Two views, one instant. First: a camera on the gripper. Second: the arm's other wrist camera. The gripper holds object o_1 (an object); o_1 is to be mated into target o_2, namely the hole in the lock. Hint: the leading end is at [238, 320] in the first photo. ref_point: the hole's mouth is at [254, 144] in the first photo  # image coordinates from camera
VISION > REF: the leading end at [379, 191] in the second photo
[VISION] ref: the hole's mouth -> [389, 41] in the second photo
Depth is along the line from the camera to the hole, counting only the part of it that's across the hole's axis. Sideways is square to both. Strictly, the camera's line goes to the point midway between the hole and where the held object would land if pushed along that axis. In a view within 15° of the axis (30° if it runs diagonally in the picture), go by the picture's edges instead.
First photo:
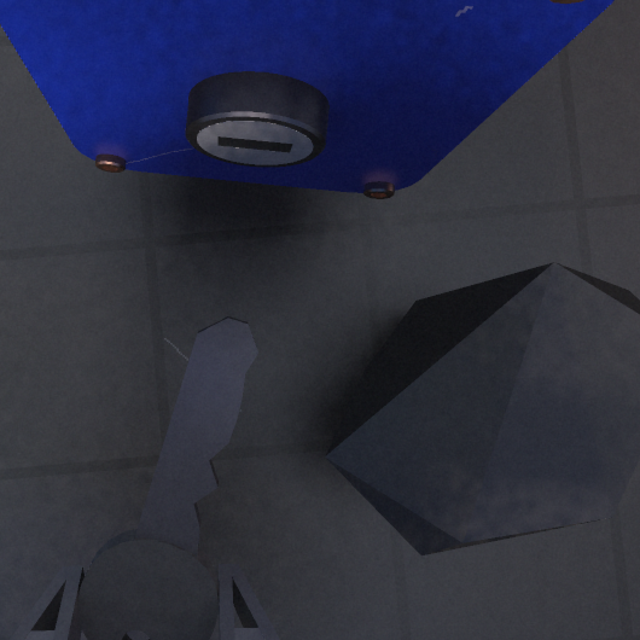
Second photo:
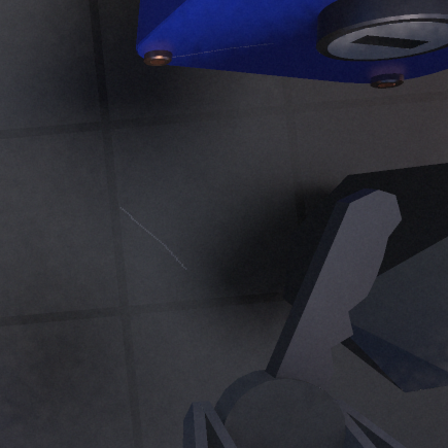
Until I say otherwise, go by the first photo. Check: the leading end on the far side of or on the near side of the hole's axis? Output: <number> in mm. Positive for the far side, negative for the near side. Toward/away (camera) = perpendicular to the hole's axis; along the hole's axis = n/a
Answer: 0

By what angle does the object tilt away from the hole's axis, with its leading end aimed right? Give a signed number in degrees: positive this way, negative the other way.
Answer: 12

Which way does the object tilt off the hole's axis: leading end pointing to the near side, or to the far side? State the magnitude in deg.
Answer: Near side, 10°

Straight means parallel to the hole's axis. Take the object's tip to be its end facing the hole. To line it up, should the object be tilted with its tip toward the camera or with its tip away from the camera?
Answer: Tilt it 10° with its tip away from the camera.
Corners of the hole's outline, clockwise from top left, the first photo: [218, 136], [293, 143], [289, 152], [217, 145]
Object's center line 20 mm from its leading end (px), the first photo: [191, 466]
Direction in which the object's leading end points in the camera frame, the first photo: [0.30, -0.95, -0.14]
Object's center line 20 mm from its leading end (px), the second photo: [325, 316]
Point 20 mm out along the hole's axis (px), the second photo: [380, 175]
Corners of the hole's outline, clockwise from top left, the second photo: [349, 42], [367, 34], [430, 41], [410, 48]
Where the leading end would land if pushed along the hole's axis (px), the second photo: [390, 42]
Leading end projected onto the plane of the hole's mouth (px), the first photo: [255, 144]

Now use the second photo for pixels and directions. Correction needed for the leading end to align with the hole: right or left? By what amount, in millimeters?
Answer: 0 mm
